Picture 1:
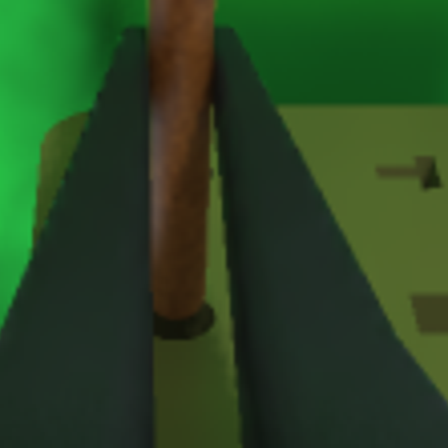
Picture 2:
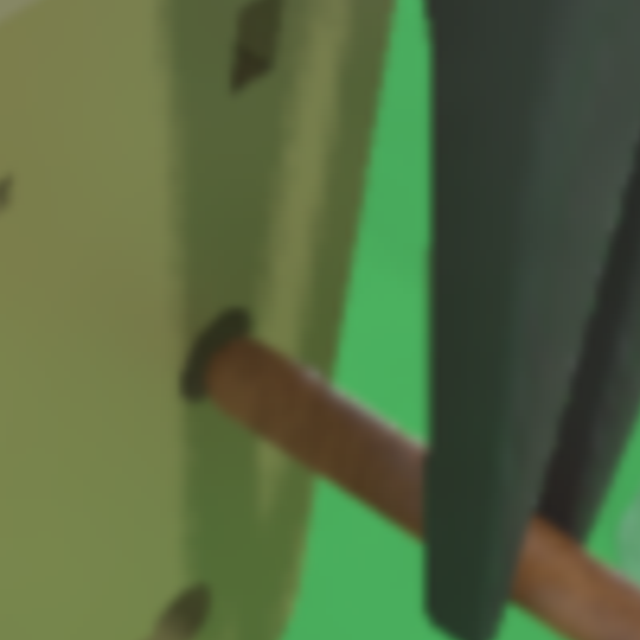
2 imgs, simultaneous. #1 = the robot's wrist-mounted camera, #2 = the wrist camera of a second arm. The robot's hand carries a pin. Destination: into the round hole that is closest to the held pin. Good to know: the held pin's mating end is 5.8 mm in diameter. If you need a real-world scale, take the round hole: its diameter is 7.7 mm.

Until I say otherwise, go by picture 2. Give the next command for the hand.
It's lined up and straight, so guide it straight in.
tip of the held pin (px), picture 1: [175, 313]
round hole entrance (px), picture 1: [176, 316]
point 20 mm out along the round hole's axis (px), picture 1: [179, 145]
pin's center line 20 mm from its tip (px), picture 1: [179, 141]
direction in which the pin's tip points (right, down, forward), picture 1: [0.00, 0.87, 0.49]
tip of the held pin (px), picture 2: [217, 359]
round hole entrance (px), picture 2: [215, 355]
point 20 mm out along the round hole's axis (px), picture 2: [429, 495]
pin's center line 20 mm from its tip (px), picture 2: [430, 500]
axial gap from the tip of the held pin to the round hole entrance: 0 mm
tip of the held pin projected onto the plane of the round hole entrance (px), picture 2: [215, 358]
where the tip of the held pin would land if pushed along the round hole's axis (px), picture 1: [175, 314]
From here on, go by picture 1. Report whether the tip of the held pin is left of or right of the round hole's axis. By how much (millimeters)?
0 mm
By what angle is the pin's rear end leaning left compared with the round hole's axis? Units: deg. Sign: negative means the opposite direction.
0
